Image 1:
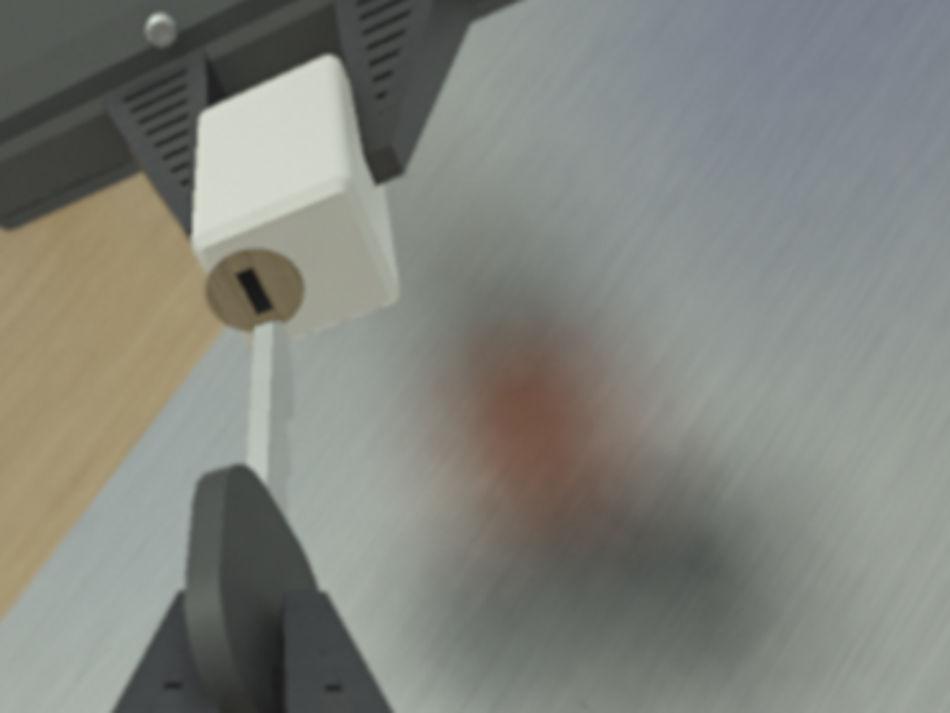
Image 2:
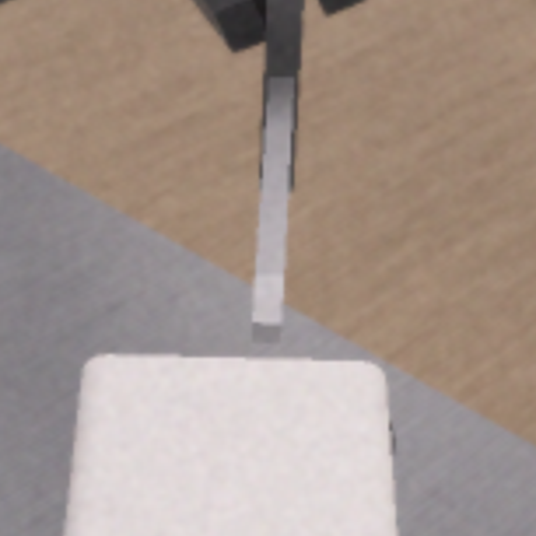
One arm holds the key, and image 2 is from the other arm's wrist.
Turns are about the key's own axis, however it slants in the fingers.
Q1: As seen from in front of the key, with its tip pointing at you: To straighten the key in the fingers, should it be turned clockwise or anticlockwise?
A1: anticlockwise
